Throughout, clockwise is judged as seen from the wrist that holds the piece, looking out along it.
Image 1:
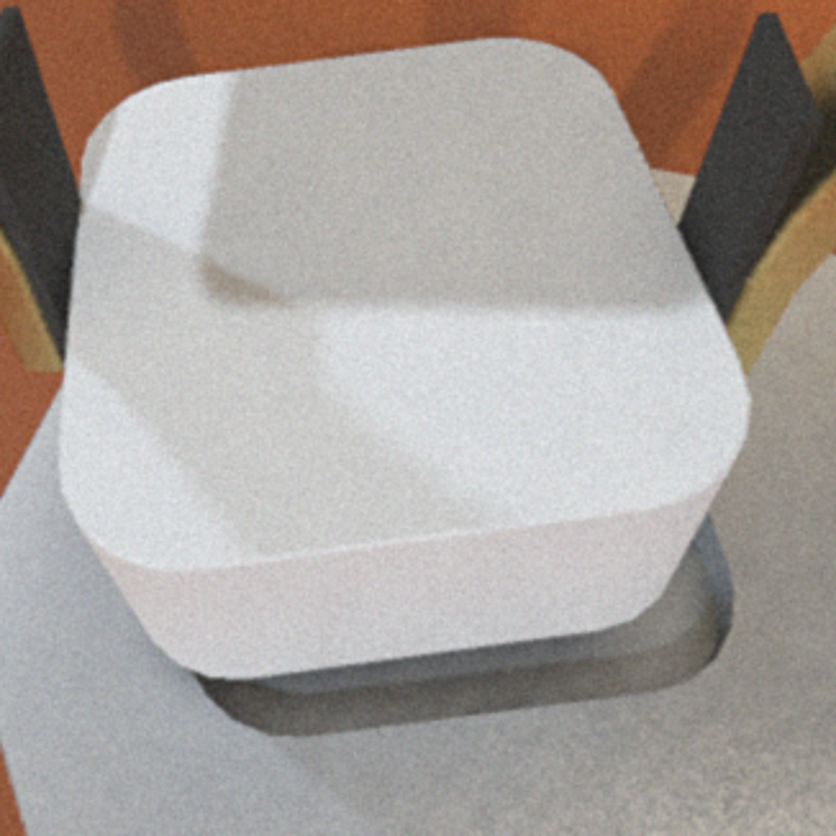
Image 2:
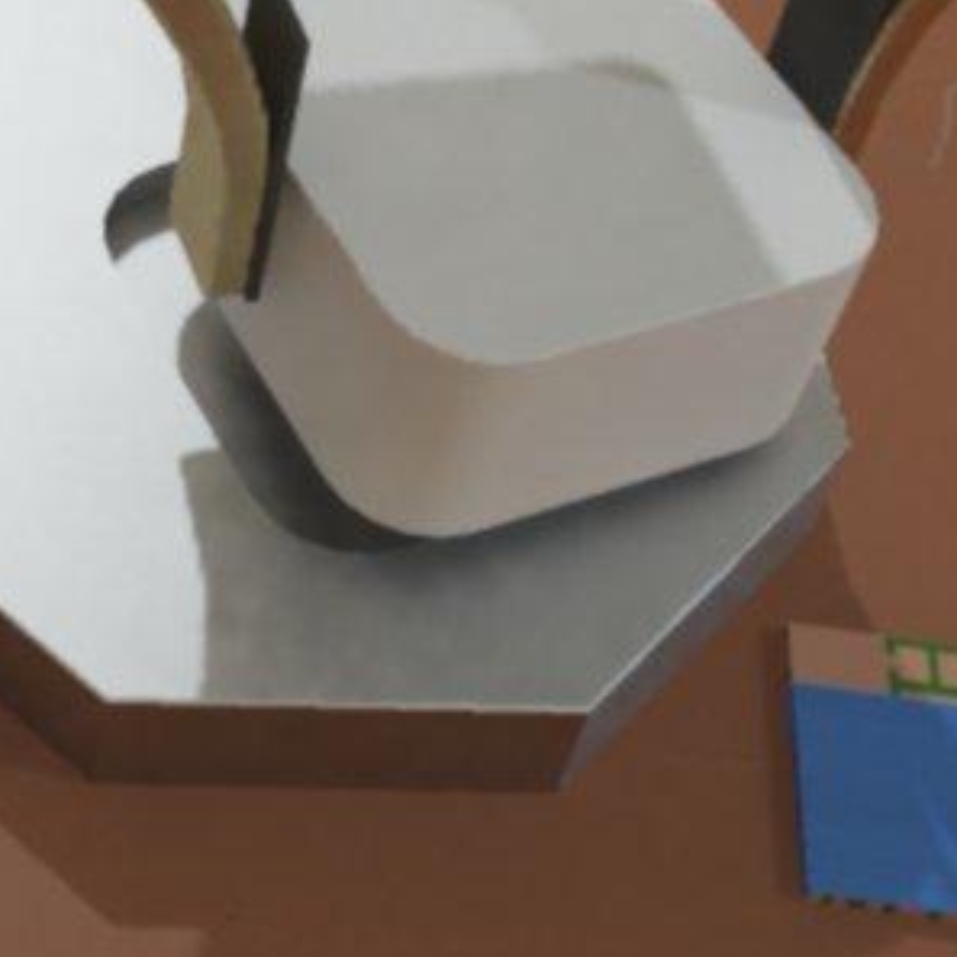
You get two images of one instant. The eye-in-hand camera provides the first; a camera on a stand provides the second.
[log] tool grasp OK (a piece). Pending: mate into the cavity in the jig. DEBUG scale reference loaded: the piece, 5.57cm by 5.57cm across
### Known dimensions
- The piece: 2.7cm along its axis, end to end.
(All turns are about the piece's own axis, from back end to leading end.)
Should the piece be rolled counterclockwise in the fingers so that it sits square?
No

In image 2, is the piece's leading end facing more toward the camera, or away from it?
Away
